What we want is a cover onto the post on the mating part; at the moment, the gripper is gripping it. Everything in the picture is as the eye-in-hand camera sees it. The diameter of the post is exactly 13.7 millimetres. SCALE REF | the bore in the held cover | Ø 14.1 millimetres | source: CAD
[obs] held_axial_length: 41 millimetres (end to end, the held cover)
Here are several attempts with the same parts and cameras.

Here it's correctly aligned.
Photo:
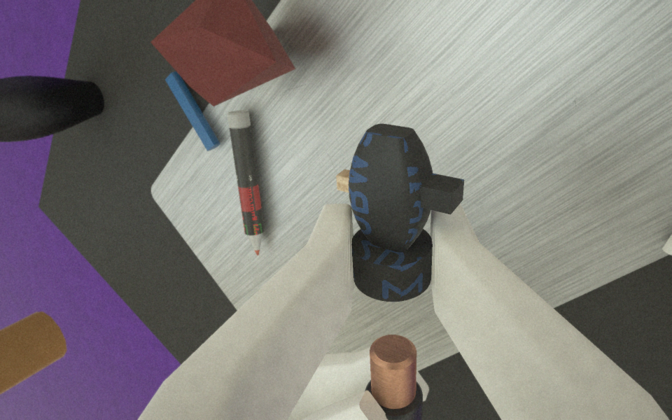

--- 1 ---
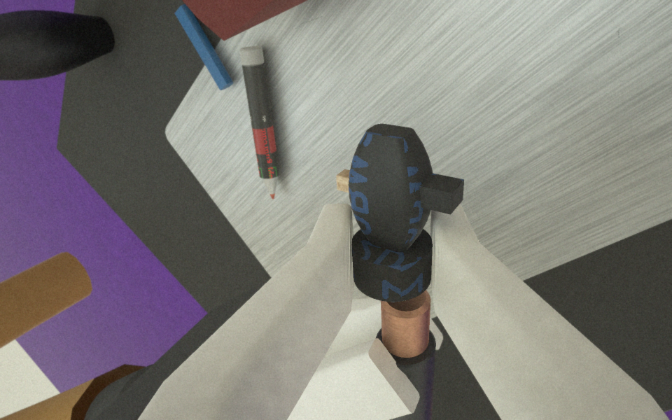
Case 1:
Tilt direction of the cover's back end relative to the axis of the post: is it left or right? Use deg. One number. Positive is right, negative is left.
0

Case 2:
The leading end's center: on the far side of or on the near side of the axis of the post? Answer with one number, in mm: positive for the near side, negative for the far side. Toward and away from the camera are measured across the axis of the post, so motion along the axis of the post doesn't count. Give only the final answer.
0.7

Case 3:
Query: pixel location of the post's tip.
(405, 295)

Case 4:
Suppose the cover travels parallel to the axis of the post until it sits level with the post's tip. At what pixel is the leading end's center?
(392, 297)

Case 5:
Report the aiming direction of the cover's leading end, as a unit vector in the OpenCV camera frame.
[0.07, 0.86, 0.50]

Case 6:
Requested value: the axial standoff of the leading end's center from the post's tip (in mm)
7.8 mm

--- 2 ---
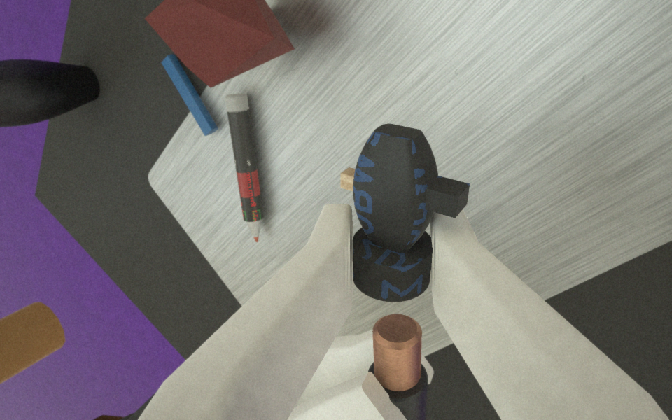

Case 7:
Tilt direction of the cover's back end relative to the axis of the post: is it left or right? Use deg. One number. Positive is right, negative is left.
3

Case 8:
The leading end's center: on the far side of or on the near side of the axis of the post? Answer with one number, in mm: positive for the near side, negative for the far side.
-1.8

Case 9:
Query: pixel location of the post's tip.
(397, 327)

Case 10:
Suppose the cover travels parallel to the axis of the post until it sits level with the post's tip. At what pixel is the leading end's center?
(391, 323)

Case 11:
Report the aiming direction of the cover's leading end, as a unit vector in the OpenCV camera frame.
[0.02, 0.86, 0.51]

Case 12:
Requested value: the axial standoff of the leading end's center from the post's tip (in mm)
16.5 mm

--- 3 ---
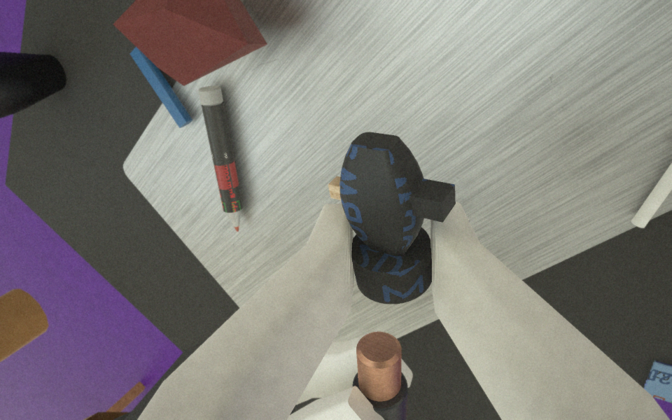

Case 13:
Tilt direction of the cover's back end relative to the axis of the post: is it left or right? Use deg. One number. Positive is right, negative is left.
-6

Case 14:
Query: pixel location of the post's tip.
(378, 346)

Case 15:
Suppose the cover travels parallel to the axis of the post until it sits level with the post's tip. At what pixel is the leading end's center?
(394, 346)

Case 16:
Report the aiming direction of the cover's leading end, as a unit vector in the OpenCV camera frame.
[0.17, 0.80, 0.58]

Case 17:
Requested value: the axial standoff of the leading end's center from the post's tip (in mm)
28.9 mm

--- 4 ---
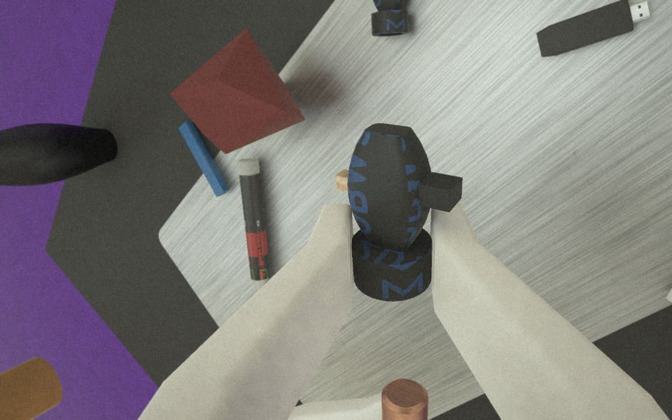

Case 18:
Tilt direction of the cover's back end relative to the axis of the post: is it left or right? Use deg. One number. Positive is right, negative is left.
-1

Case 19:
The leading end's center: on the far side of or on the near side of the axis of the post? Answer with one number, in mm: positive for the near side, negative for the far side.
-1.2

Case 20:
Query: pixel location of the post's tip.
(404, 392)

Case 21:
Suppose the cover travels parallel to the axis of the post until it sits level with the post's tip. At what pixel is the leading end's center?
(393, 389)

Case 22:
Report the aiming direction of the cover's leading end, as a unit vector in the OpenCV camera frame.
[0.08, 0.87, 0.48]

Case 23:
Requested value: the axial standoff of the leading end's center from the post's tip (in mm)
39.0 mm
